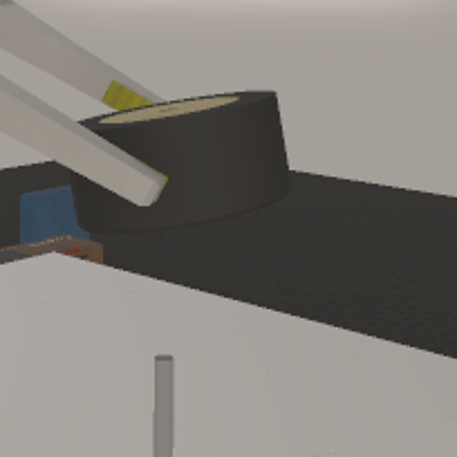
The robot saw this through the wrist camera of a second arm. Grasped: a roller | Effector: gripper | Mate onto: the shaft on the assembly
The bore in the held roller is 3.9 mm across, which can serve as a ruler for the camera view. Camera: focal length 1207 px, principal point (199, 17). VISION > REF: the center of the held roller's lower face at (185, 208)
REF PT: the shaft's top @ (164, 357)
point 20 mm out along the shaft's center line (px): (164, 255)
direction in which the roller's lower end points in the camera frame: [0.17, 0.99, 0.01]
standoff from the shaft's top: 28 mm
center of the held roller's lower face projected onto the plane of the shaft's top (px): (184, 349)

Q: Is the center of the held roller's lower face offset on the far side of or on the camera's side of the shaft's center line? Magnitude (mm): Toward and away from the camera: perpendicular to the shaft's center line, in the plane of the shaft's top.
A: far side, 5 mm

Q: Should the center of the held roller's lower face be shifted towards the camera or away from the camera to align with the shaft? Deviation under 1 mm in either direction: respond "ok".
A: towards

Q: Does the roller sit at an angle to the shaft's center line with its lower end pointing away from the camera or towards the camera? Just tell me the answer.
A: towards

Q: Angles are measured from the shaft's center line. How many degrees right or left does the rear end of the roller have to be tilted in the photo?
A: 9.9° right.

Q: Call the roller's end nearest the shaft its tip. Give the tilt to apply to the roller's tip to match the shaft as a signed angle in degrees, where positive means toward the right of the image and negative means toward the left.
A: -9.9°
